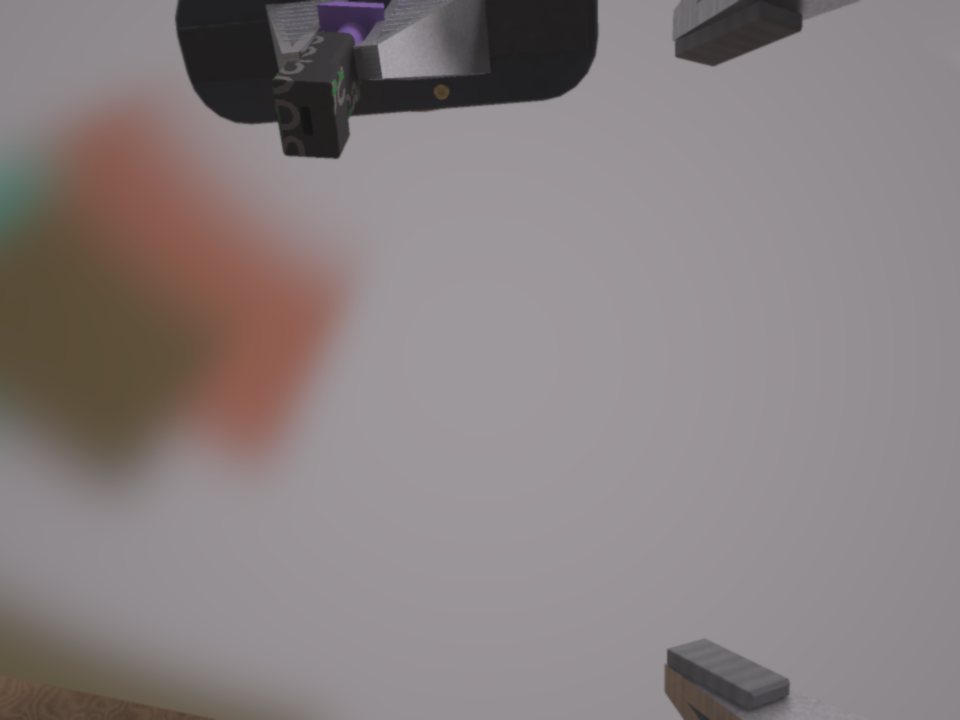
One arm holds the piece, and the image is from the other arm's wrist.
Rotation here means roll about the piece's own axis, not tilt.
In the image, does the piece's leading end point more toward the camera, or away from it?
Toward

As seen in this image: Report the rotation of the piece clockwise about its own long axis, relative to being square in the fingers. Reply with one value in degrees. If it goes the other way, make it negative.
7.2
